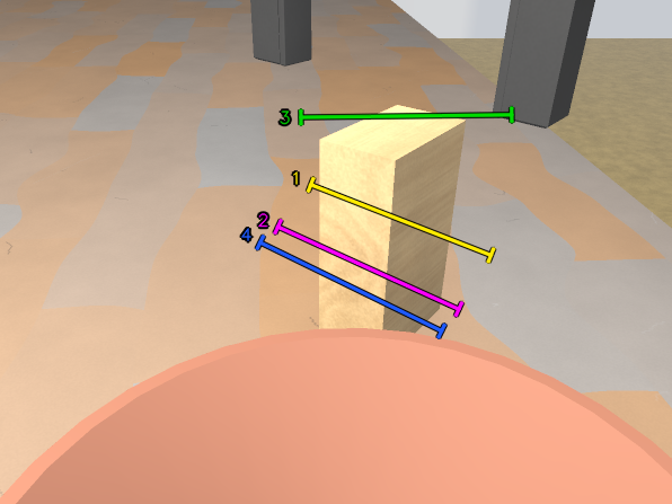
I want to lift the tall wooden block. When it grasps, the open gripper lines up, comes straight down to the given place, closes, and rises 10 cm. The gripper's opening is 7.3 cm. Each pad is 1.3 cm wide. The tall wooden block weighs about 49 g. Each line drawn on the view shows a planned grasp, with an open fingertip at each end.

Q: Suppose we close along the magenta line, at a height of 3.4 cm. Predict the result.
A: It's held firmly, and lifts cleanly.
